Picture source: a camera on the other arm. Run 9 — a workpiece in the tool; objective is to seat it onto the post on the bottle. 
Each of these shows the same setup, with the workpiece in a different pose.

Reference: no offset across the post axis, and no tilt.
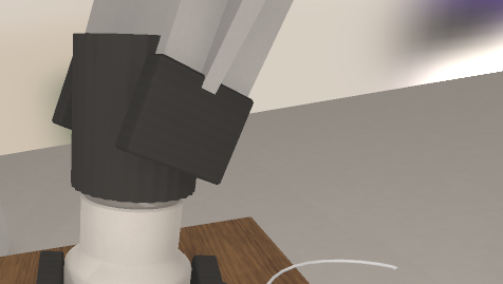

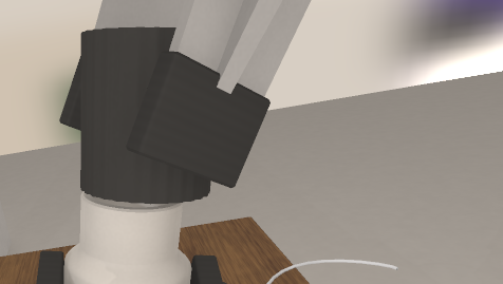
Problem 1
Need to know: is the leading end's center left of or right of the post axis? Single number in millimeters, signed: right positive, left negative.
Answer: +2.7
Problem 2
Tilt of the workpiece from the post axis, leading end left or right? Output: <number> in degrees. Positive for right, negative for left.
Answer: +1
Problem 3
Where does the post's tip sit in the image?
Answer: (131, 194)

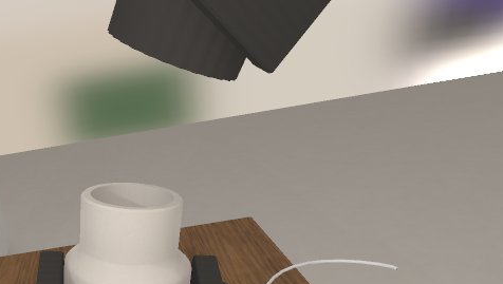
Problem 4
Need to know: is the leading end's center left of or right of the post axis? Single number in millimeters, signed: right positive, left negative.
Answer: +6.5
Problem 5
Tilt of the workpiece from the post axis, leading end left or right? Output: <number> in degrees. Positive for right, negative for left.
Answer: -17
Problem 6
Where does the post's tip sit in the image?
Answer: (131, 194)

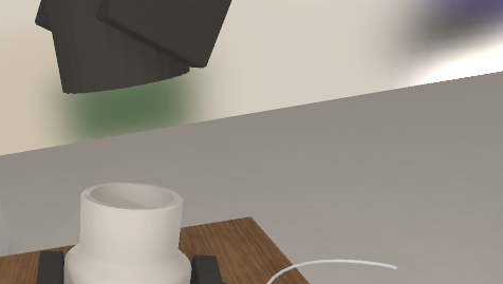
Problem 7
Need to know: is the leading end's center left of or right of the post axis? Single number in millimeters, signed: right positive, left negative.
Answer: -3.0
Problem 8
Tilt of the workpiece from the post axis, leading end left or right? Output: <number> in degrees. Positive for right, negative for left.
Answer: +11
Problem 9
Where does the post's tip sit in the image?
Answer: (131, 194)
